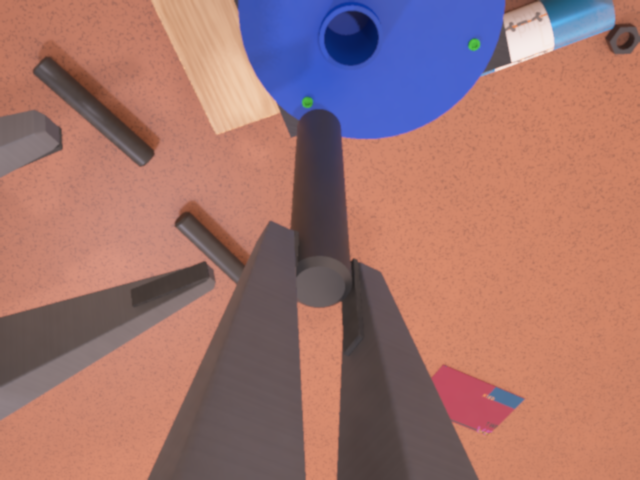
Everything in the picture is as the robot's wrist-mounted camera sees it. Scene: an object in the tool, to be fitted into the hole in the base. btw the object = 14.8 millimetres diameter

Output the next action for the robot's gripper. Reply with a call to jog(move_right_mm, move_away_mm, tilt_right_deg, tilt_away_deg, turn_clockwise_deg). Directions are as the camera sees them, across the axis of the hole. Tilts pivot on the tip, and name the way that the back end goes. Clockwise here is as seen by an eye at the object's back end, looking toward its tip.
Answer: jog(12.9, -24.3, 0, -1, 0)

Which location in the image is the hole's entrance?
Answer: [351, 38]

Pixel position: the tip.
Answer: [319, 127]

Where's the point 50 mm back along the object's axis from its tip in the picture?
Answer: [319, 204]

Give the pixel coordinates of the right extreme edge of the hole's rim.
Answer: [378, 36]

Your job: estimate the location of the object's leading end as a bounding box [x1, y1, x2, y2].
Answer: [301, 111, 336, 143]

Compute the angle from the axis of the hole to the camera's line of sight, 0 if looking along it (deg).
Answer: 16 deg

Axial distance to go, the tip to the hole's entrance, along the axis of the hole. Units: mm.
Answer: 14.8 mm

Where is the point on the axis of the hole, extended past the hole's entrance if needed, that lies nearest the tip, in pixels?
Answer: [353, 52]

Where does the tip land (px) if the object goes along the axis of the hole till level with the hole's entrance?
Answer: [318, 111]

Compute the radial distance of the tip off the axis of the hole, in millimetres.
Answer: 27.5 mm
